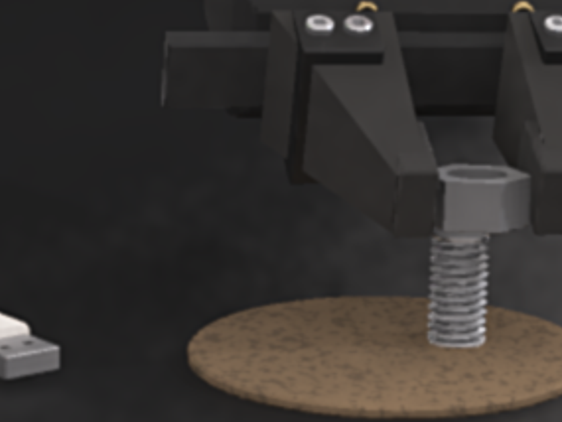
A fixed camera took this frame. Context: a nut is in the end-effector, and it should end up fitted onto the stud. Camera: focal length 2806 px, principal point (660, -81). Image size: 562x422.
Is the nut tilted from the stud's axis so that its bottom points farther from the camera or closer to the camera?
Closer

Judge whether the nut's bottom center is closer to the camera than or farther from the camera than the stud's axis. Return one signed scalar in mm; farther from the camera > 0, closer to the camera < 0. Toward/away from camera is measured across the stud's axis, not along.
-0.7
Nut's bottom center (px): (475, 223)
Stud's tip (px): (460, 231)
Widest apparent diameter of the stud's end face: 57 px
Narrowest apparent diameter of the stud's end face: 13 px
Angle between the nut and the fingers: 68 deg
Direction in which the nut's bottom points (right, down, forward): [-0.04, 1.00, 0.09]
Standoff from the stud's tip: 1.9 mm
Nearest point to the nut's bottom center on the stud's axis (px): (460, 222)
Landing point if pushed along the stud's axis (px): (474, 232)
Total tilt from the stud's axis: 2 deg
